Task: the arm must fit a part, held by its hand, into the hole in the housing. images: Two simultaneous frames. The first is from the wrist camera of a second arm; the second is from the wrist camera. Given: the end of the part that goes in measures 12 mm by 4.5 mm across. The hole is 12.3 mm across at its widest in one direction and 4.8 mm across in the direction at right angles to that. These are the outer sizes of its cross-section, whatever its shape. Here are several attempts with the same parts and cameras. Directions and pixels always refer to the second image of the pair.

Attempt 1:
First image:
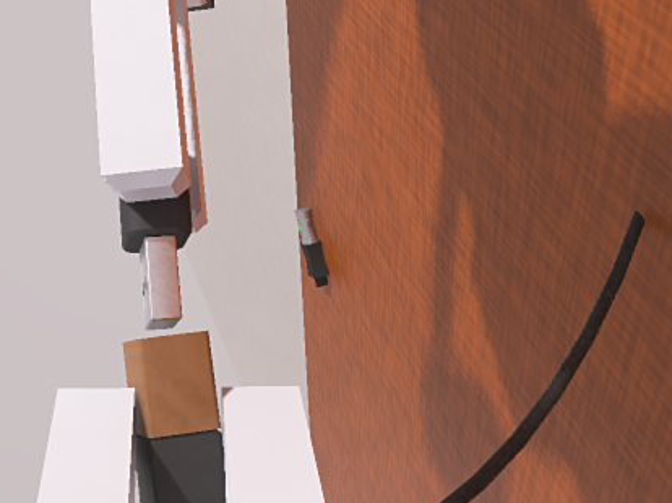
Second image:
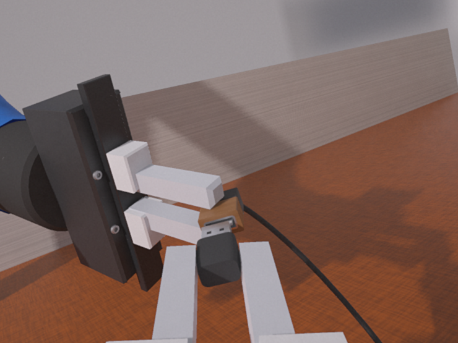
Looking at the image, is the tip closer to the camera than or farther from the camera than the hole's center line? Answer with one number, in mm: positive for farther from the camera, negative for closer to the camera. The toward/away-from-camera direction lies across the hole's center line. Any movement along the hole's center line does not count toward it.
1
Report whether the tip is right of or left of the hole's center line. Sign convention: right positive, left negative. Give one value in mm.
-2
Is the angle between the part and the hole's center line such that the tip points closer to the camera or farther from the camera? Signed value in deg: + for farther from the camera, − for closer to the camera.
-1
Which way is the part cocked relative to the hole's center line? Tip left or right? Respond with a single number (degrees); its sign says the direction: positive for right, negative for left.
-5

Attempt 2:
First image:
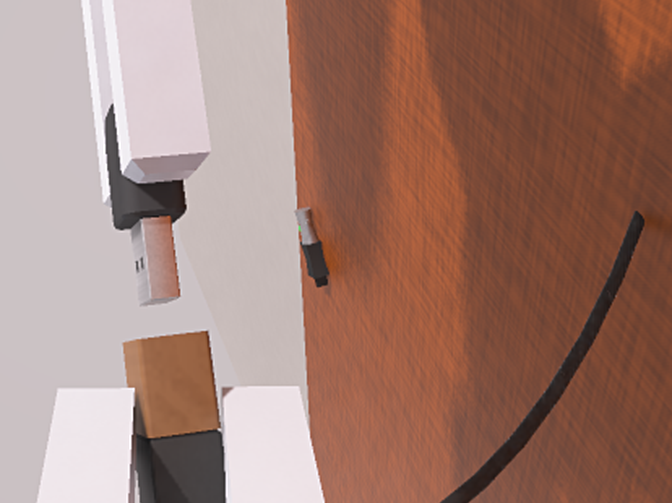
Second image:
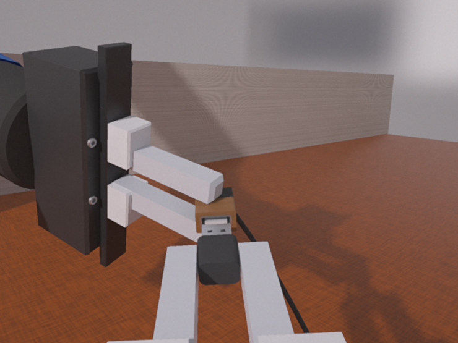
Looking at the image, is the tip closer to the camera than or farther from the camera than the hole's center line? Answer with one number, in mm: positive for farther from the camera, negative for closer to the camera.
0
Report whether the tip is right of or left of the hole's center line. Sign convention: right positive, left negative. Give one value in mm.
0
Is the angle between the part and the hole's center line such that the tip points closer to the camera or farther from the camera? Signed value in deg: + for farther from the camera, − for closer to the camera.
0
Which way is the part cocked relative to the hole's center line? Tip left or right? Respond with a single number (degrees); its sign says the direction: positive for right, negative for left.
0

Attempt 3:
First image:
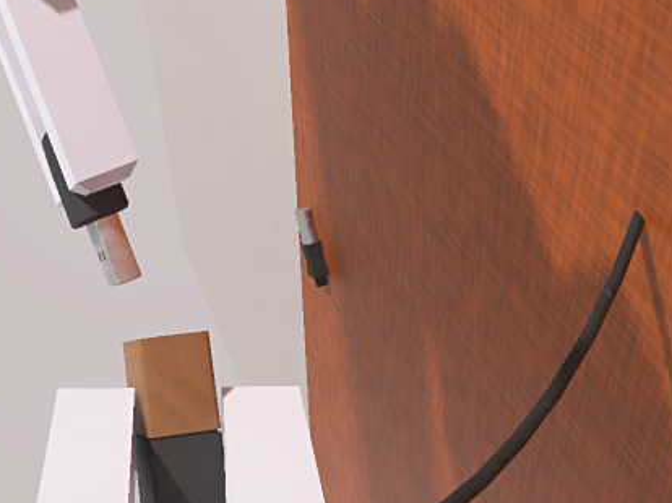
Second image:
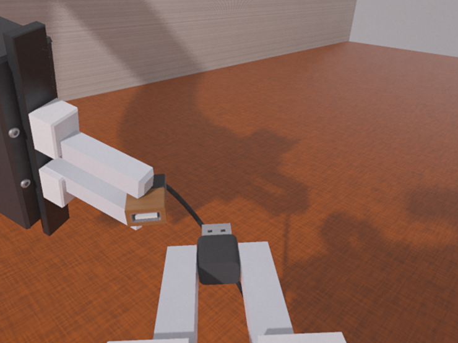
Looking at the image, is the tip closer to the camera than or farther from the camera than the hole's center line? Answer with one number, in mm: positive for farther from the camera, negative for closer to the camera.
-2
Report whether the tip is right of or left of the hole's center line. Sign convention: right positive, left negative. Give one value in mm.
30
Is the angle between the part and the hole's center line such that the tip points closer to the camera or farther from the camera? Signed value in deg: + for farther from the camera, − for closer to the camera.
16
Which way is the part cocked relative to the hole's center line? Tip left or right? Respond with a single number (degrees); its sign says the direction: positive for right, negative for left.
5

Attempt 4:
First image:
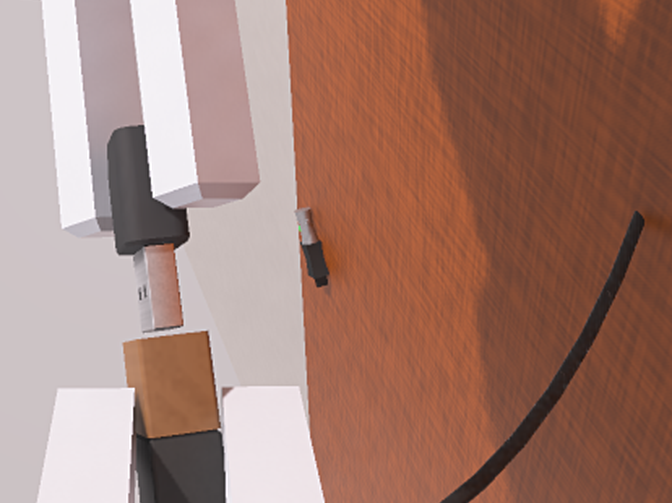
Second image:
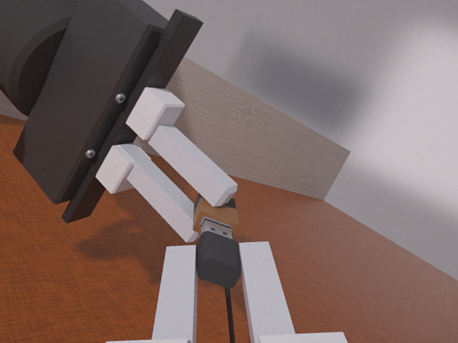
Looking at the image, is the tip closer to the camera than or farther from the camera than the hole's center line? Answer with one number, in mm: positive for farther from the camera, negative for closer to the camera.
0
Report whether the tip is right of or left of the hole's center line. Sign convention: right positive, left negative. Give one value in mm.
0
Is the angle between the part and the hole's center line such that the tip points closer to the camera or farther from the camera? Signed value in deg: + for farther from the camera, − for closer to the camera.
0
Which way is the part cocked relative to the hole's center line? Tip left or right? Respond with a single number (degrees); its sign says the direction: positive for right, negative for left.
0

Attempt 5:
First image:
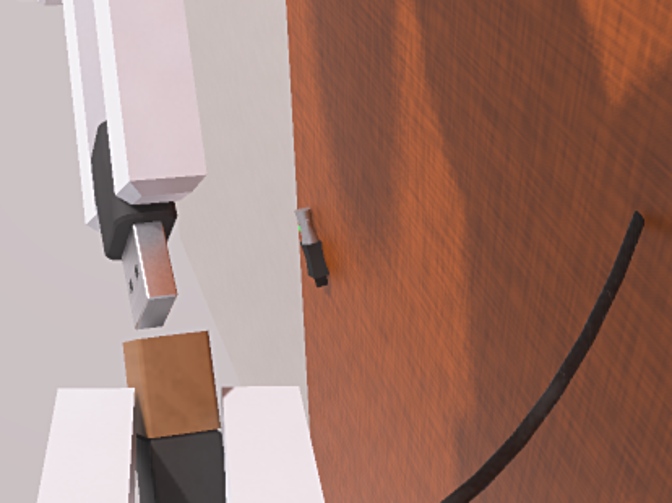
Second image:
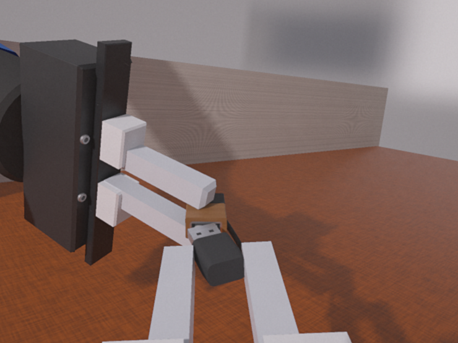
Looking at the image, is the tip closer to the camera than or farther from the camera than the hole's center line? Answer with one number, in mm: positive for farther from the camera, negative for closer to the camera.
-1
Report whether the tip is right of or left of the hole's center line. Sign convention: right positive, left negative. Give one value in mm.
-2
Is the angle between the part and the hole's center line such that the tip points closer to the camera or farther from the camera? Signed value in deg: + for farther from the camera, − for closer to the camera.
2
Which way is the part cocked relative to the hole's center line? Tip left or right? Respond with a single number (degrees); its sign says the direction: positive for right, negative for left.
-18

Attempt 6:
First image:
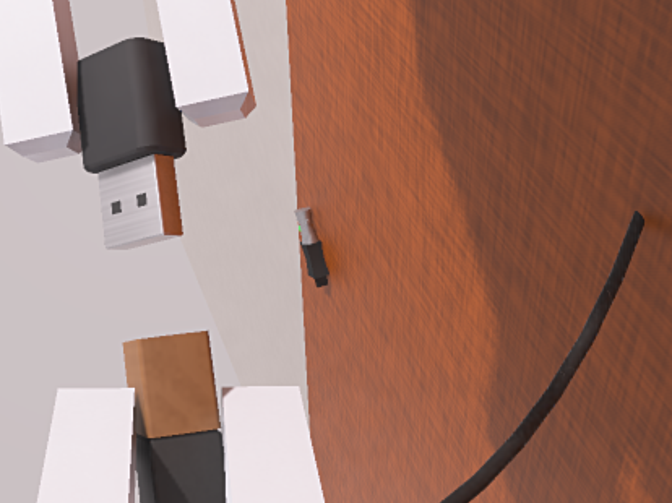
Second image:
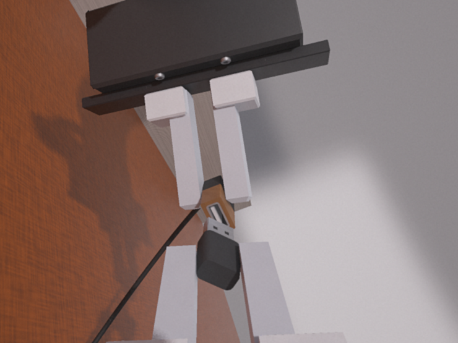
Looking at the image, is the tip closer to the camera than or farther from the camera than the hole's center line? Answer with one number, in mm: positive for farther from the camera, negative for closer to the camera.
-3
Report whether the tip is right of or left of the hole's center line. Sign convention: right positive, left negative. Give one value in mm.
0
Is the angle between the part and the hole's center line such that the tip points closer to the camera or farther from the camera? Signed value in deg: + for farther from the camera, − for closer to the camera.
-2
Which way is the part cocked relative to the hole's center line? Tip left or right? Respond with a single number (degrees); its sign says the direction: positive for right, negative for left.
0
